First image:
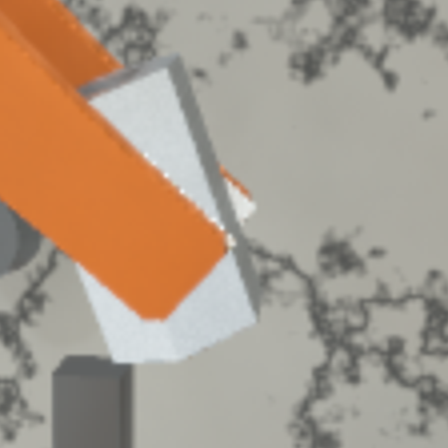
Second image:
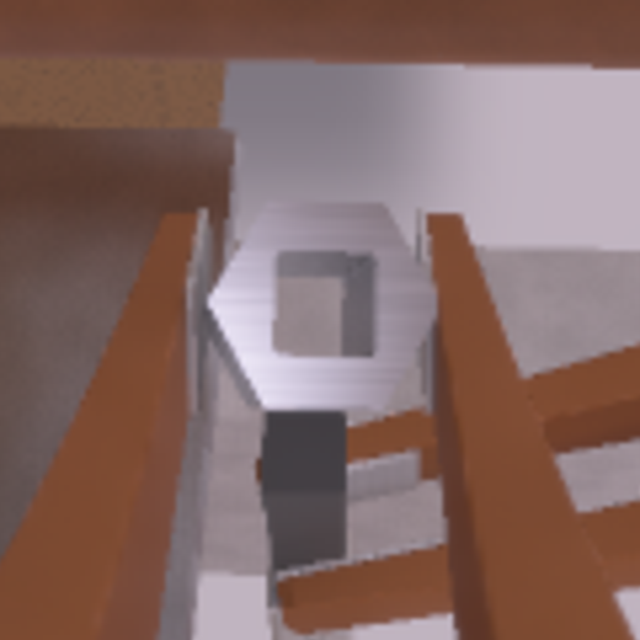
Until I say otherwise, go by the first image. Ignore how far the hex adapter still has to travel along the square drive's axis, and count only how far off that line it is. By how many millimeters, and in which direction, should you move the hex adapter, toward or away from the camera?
1.8 mm away from the camera

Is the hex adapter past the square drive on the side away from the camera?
No

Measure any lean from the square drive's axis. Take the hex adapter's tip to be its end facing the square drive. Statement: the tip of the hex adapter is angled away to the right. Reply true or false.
true

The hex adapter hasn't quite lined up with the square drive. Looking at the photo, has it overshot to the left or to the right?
It has overshot to the right.

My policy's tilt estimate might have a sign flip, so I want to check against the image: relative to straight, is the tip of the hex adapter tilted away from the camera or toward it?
The tip is tilted away from the camera.

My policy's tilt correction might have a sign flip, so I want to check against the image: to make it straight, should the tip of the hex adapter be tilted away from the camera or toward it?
The tip should be tilted toward the camera.

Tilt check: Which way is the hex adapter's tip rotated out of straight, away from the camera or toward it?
The tip is rotated 2.1° away from the camera.
